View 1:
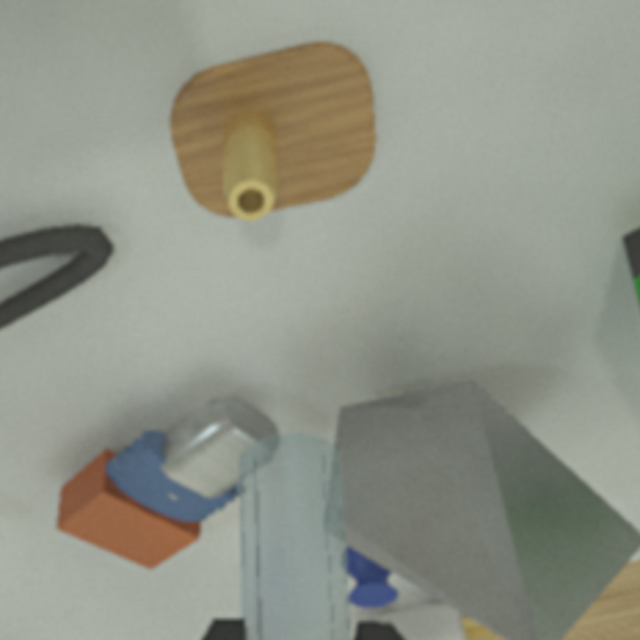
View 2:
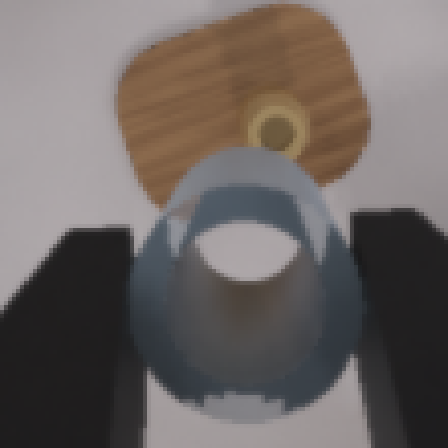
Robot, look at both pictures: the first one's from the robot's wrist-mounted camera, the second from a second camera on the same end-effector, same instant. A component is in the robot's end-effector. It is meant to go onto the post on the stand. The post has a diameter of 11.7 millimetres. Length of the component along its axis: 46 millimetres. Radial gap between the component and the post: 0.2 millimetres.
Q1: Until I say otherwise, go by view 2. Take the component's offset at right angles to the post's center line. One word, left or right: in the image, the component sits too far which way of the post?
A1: left

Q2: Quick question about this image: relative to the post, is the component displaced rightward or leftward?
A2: It's displaced leftward.

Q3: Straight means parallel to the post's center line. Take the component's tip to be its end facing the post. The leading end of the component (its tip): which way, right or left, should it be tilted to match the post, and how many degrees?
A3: Left, 2°

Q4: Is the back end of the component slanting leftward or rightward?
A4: It slants leftward.

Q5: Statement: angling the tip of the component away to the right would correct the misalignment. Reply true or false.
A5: false

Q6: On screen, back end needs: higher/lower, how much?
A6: Lower, 5°
